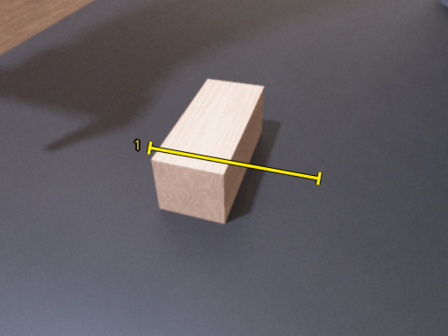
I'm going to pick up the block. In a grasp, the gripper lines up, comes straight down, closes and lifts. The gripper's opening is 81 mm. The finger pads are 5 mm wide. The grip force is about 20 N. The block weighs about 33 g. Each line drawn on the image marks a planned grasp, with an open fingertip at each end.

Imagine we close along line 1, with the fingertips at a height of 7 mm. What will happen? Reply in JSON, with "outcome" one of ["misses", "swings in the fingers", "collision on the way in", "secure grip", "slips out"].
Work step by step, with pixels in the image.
Open fingertips: [149, 147] and [318, 178]
Way in: clear.
The fingers overlap it by 20 mm from their tips.
Width at the pads: 29 mm
Once gripped, the pads press on it head-on.
Weight: about 33 g
Center of mass: [215, 143], 4 mm horizontally from the middle of where it's gripped
The pads can hold that.
Answer: {"outcome": "secure grip"}
